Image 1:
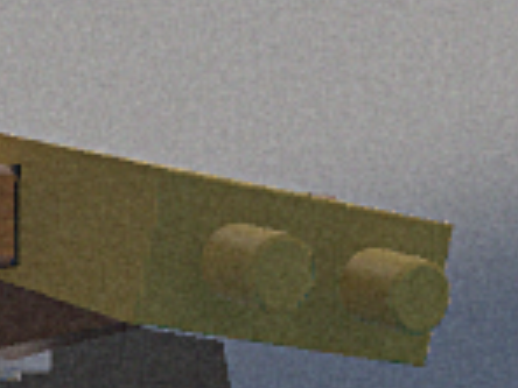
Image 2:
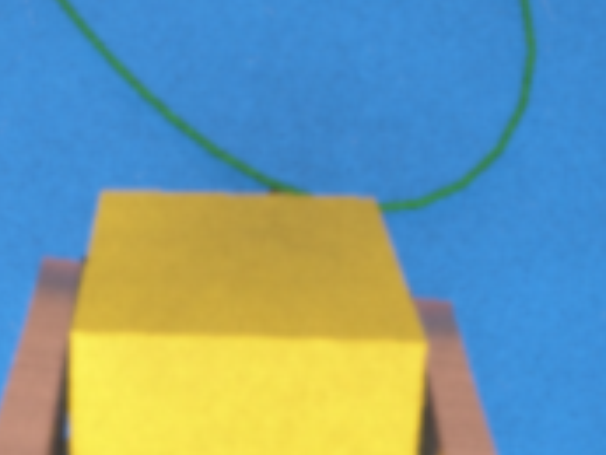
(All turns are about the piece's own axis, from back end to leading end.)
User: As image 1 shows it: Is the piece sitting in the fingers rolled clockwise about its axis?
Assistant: Yes
